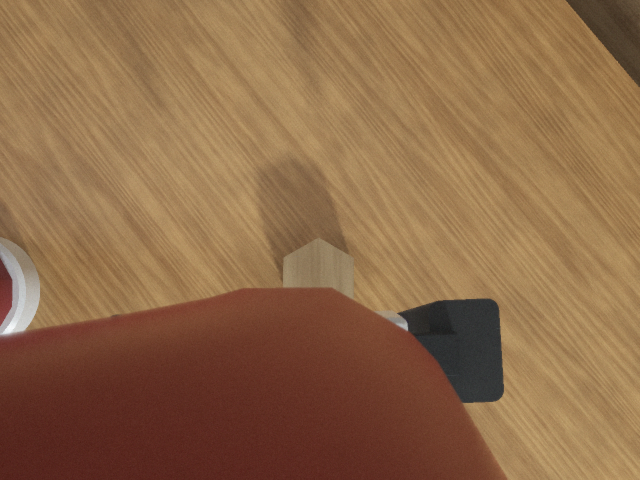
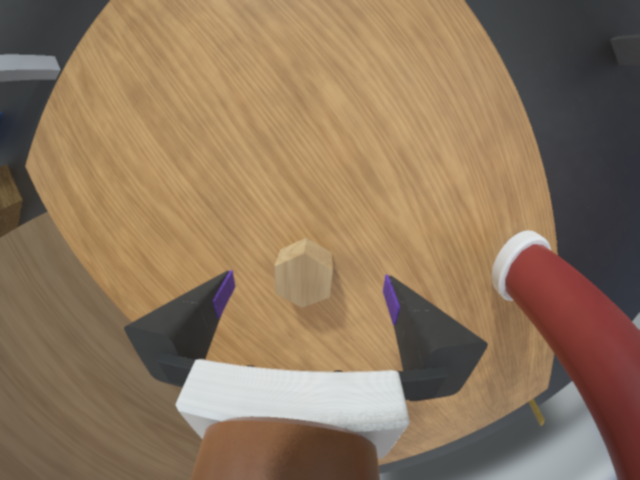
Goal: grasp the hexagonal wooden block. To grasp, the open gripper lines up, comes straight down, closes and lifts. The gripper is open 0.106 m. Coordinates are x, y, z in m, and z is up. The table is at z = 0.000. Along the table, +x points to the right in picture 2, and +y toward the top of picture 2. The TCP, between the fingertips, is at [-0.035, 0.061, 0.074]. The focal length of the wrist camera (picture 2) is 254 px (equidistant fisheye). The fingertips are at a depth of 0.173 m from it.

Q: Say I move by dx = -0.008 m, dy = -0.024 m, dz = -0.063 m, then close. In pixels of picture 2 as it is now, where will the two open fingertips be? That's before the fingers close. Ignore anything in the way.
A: [250, 263] and [359, 267]

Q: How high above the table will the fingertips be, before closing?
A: 0.011 m

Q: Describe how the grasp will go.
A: It's held firmly, and lifts cleanly.

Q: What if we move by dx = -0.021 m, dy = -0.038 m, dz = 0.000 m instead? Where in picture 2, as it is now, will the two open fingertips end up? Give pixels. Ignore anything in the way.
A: [219, 316] and [350, 323]

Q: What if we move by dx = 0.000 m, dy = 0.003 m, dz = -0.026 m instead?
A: [243, 257] and [377, 261]
